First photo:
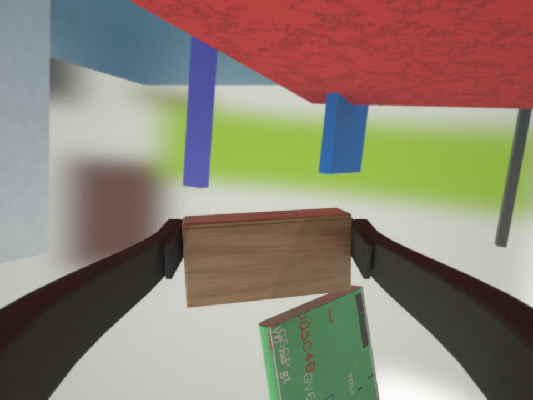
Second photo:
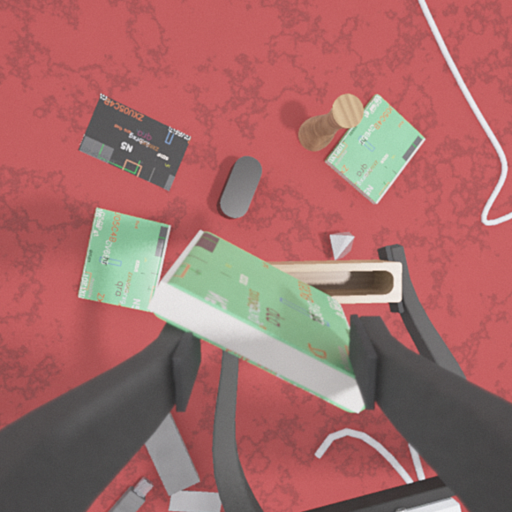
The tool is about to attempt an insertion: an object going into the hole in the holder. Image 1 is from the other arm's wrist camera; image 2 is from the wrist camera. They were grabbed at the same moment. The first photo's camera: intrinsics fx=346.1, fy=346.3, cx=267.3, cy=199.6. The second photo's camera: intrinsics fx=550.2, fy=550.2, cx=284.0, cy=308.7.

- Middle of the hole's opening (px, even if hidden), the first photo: [268, 290]
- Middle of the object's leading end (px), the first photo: [315, 303]
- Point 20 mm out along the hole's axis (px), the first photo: [269, 331]
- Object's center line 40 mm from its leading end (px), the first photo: [327, 384]
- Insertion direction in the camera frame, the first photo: [-0.02, -0.99, -0.15]
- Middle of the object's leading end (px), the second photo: [268, 277]
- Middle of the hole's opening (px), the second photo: [319, 284]
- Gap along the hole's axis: 11 mm
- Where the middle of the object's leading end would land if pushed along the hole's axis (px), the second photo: [266, 275]
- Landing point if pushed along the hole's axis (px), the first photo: [314, 282]
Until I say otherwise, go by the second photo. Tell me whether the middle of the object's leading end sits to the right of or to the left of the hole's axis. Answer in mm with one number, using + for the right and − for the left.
-24
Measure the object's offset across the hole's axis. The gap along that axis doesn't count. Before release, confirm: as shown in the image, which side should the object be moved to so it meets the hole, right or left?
Right
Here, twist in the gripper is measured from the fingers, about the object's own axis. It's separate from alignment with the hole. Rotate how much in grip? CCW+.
+29°
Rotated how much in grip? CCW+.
-29°
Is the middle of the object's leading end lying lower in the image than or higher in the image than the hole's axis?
Higher
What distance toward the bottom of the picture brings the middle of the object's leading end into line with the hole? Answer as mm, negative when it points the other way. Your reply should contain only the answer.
4
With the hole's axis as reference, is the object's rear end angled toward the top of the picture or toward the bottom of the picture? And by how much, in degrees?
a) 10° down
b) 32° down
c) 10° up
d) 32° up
a
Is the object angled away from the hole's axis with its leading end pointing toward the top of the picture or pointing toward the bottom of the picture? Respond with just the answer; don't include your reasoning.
Up
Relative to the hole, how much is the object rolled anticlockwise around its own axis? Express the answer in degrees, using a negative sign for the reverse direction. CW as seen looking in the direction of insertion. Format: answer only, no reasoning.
-29
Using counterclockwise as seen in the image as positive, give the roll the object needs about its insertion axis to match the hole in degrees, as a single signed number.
29
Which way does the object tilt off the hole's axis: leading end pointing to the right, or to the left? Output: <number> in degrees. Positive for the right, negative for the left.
5
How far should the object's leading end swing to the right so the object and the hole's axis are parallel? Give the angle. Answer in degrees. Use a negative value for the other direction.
-5
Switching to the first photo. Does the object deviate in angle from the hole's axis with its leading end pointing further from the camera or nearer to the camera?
Further
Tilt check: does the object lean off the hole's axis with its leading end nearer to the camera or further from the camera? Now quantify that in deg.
Further, 9°
